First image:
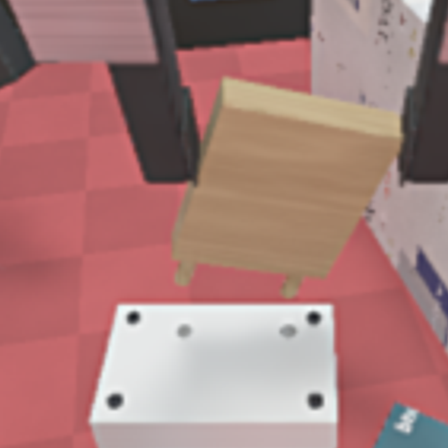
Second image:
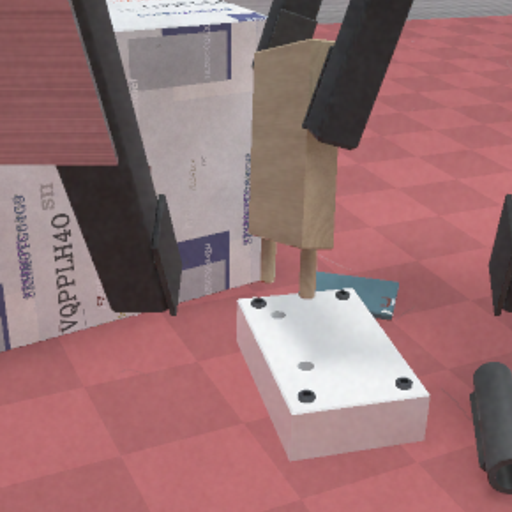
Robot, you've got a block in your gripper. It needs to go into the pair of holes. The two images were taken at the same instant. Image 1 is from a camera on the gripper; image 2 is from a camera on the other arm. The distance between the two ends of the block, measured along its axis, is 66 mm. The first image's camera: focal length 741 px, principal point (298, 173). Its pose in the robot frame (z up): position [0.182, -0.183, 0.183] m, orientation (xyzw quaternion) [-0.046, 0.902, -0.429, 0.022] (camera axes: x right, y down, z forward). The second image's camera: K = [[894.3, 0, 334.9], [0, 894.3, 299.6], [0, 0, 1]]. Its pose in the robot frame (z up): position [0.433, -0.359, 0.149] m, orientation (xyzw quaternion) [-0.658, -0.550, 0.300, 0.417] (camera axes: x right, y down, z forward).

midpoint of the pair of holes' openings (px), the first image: (236, 330)
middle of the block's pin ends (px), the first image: (235, 286)
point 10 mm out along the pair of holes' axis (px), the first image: (234, 307)
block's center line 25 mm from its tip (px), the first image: (261, 229)
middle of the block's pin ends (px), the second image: (286, 289)
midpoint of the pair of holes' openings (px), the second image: (291, 339)
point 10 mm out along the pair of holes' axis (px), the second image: (292, 309)
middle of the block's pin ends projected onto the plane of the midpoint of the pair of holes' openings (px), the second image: (283, 339)
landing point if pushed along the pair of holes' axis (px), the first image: (238, 325)
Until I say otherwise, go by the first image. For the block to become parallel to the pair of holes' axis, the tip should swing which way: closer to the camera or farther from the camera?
closer
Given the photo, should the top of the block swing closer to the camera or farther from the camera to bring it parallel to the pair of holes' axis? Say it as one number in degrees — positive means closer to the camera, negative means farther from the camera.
-8
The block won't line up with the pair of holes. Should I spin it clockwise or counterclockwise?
Spin it 6° clockwise.
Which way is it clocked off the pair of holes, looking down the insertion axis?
Counterclockwise
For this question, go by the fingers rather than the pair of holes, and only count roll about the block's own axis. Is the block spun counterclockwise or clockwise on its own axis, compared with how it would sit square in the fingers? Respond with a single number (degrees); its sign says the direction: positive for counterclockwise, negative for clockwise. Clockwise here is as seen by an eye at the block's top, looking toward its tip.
5
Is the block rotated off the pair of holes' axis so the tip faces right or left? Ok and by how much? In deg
17 degrees left
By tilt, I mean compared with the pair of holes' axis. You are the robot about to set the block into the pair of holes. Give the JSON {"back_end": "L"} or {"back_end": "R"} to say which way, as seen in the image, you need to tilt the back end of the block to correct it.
{"back_end": "L"}
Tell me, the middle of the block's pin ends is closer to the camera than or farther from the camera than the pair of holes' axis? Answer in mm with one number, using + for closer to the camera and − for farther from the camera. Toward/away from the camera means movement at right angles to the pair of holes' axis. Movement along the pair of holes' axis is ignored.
-2
